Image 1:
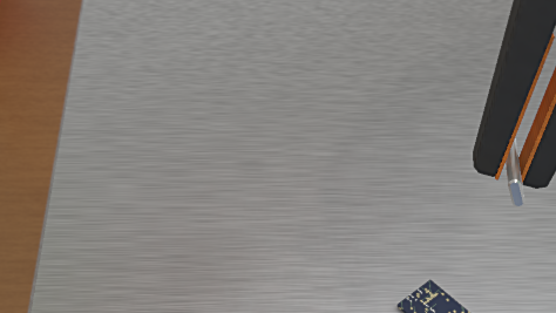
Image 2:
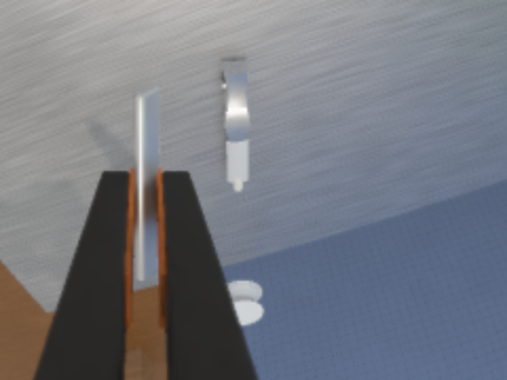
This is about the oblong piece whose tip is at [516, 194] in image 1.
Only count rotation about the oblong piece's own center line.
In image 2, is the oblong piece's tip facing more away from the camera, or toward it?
Away
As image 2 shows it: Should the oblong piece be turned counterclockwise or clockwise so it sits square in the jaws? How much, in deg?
Counterclockwise, 30.0 deg
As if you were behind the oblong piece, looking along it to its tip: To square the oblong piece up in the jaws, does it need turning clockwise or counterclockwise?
Counterclockwise
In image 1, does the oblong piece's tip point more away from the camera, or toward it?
Toward
